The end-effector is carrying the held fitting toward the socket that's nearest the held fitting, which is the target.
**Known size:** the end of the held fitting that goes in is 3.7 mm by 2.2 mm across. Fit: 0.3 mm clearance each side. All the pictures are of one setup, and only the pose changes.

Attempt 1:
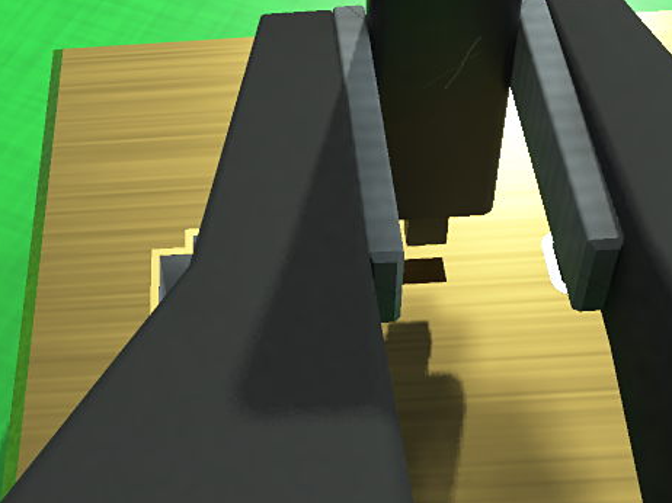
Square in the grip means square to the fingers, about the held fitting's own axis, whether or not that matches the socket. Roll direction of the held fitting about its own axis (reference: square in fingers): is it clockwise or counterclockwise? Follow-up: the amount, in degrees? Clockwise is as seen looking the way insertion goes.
0 deg
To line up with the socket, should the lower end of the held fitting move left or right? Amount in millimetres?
0 mm
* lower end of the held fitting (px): (424, 235)

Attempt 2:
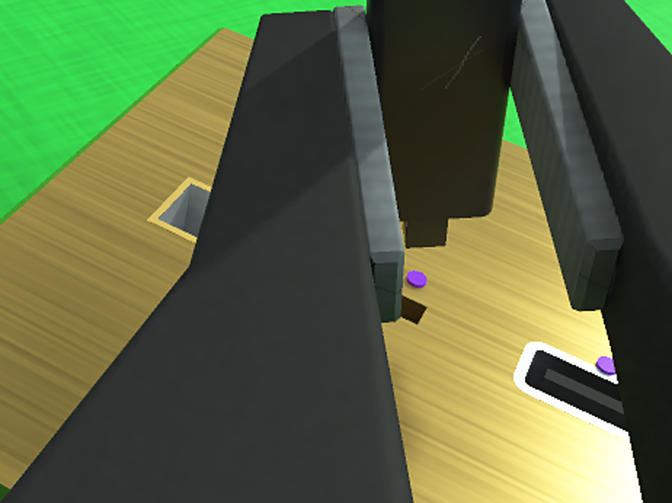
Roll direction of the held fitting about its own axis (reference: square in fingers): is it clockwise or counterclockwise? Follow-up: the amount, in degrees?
0 deg
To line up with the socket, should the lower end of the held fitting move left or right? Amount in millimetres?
0 mm
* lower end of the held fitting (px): (423, 238)

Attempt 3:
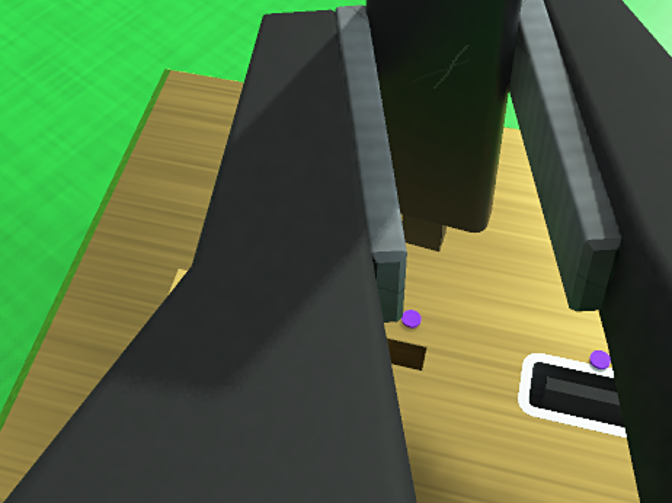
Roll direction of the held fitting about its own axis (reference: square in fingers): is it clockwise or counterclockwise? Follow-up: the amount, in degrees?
clockwise, 23 deg
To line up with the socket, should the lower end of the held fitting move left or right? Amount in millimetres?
left, 1 mm
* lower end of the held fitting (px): (423, 238)

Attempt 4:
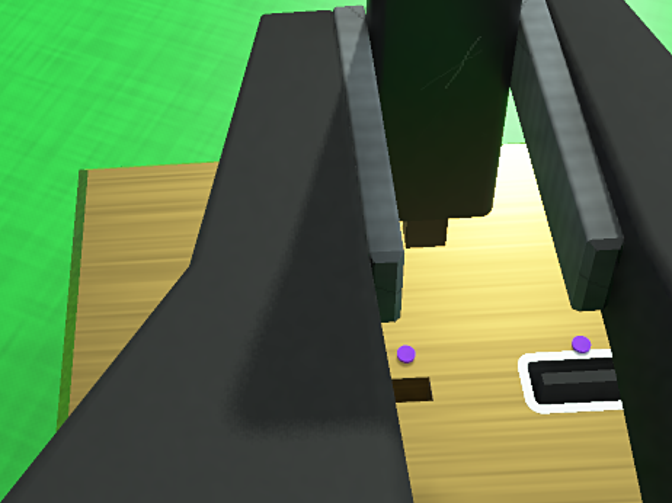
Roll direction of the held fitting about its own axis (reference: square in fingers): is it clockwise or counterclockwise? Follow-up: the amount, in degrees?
0 deg
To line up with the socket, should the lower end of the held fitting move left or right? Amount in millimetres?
0 mm
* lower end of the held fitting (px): (423, 238)

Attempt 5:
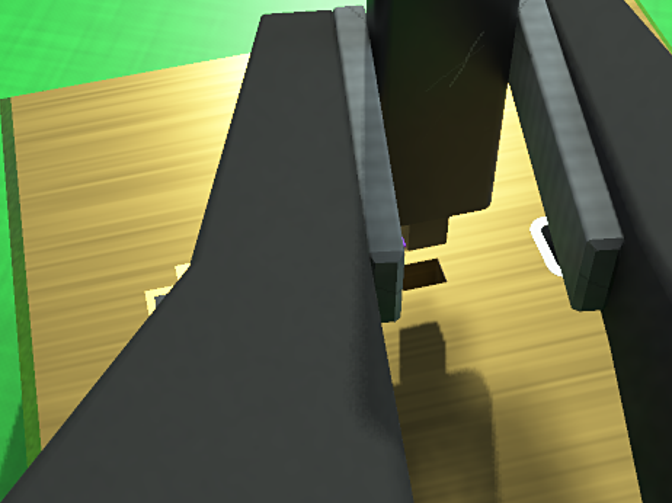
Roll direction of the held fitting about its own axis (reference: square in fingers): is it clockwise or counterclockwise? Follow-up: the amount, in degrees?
counterclockwise, 10 deg
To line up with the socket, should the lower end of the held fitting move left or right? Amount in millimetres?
0 mm
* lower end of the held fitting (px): (423, 238)

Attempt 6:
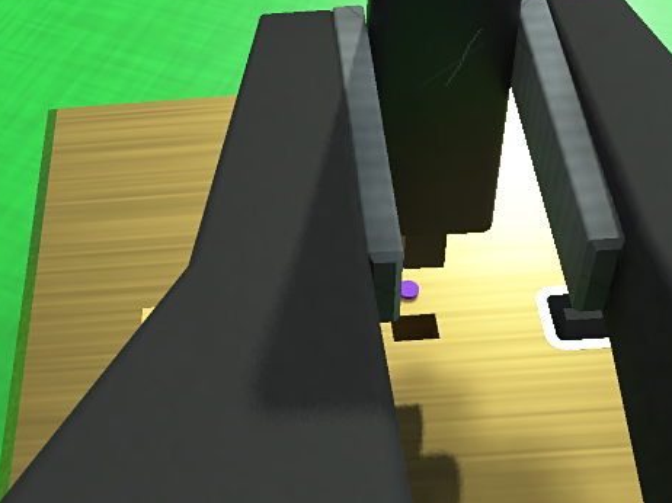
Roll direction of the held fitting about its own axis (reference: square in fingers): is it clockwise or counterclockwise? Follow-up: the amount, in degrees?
0 deg
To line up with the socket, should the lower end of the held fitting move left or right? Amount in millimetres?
0 mm
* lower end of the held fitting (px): (421, 259)

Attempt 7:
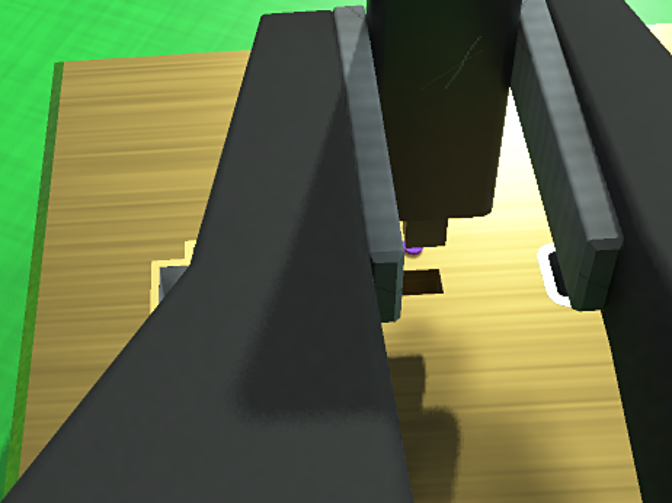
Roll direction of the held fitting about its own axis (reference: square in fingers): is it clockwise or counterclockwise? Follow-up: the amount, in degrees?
0 deg
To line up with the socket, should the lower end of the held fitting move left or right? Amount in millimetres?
0 mm
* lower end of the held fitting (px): (423, 238)

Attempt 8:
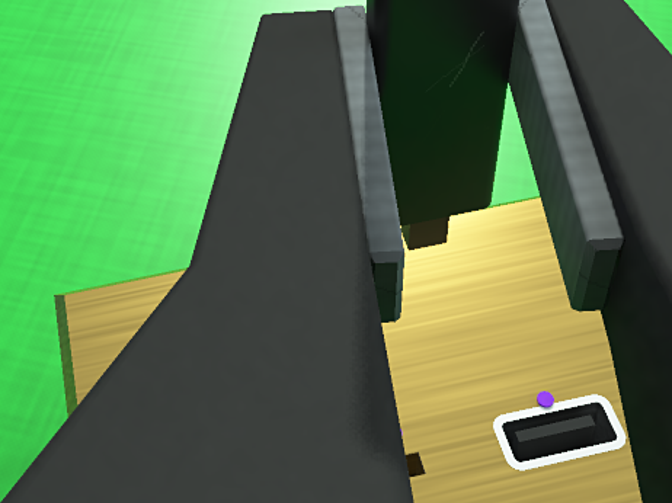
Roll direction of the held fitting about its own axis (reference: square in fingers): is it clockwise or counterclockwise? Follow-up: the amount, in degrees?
counterclockwise, 10 deg
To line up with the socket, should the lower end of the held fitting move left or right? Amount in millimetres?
0 mm
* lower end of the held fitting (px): (423, 237)
